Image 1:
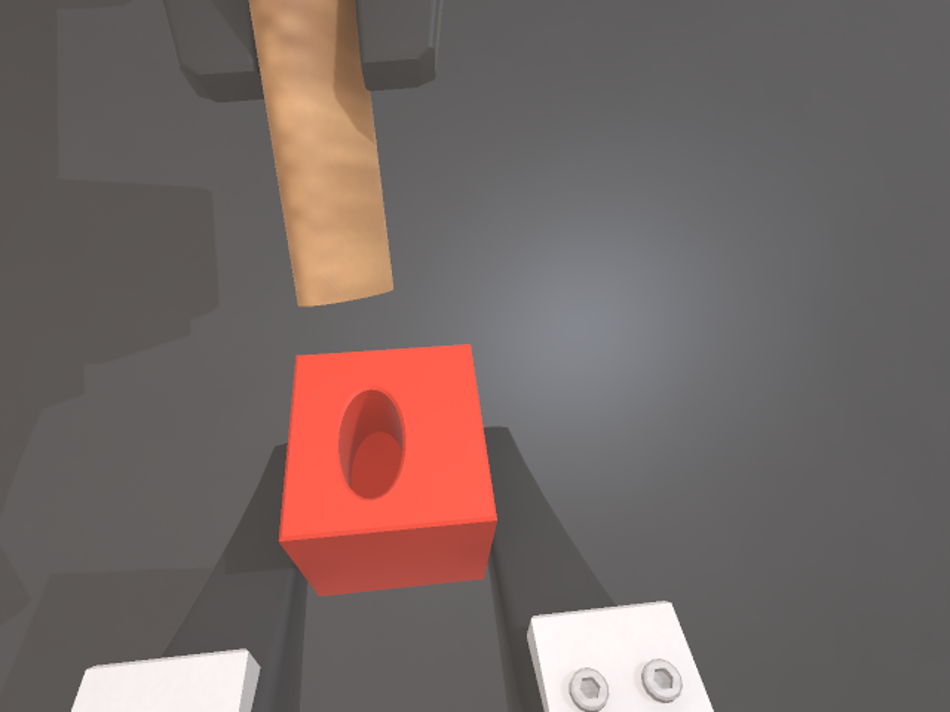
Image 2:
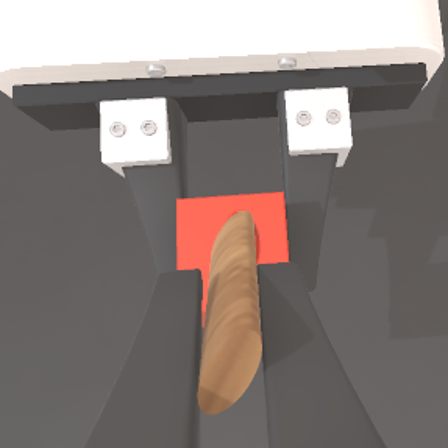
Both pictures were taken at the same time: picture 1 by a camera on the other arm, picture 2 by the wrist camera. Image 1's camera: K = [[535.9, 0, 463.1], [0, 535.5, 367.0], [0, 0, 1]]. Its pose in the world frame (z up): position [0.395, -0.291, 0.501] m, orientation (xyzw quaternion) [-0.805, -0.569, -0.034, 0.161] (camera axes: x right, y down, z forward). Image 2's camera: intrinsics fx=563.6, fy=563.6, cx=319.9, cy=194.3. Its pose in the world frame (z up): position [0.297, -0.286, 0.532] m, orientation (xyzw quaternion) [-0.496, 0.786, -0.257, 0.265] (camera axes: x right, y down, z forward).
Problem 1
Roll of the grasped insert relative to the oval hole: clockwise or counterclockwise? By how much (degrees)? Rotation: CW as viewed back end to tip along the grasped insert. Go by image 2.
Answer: 29° clockwise

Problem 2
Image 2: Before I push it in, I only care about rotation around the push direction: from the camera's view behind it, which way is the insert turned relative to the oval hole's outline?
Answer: Clockwise

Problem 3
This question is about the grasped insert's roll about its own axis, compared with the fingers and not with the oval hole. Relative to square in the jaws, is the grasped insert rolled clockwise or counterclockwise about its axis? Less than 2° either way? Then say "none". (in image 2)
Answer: Clockwise

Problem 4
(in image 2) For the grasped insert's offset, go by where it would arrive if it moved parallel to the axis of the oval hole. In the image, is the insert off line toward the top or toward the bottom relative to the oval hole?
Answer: Toward the bottom

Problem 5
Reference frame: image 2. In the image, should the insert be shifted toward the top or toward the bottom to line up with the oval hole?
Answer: Toward the top

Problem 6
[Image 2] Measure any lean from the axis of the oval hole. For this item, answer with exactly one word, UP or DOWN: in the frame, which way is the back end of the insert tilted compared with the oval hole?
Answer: DOWN

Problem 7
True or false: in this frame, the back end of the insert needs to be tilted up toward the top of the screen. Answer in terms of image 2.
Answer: True

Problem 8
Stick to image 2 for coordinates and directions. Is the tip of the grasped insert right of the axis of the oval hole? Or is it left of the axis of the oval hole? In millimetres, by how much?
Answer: 0.3 mm right

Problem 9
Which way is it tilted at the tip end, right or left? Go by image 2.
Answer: left

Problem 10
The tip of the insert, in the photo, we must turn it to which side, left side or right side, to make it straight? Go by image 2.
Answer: right
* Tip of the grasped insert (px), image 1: (349, 296)
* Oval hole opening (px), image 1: (370, 438)
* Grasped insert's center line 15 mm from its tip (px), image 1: (330, 153)
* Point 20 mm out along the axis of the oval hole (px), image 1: (351, 350)
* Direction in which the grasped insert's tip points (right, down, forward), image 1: [0.09, 0.97, 0.24]
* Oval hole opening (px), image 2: (241, 243)
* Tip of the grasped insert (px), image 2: (232, 241)
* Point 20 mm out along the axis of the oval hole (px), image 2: (233, 220)
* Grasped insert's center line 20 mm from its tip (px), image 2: (231, 291)
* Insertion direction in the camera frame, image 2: [-0.04, 0.33, 0.94]
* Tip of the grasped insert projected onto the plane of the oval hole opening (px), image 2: (241, 265)
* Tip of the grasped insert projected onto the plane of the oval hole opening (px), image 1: (371, 405)
